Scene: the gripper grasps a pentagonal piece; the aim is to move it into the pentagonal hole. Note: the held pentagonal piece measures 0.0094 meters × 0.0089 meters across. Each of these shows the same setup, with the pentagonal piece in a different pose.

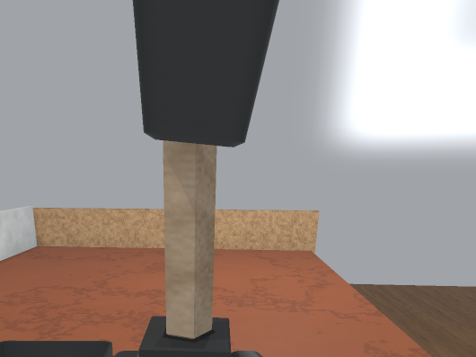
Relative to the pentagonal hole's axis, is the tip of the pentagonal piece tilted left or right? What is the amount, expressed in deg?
0.0°

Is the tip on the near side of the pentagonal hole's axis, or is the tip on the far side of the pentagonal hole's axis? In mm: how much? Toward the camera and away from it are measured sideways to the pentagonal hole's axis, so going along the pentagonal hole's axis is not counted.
0 mm

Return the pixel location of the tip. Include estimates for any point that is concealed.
(187, 330)

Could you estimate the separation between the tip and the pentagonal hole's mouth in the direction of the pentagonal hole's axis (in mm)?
0 mm

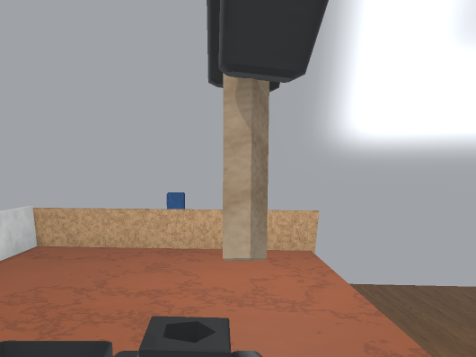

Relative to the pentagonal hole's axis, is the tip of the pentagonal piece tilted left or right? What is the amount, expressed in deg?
Right, 1.7°

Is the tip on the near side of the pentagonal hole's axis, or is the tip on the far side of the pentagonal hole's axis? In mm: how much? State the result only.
Far side, 9 mm

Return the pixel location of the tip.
(242, 260)

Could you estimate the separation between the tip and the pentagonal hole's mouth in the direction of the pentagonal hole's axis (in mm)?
13 mm

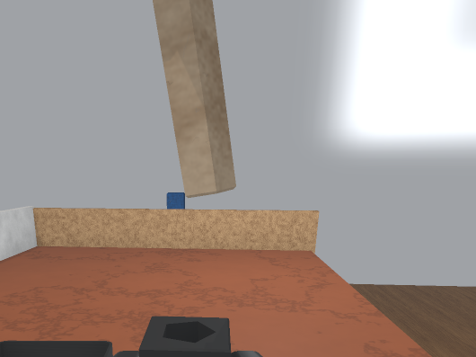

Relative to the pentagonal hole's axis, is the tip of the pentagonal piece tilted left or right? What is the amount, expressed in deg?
Right, 10.0°

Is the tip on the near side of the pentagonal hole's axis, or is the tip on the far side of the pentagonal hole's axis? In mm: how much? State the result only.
0 mm

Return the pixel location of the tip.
(209, 193)

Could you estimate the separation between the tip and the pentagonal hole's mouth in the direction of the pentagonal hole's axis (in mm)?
27 mm
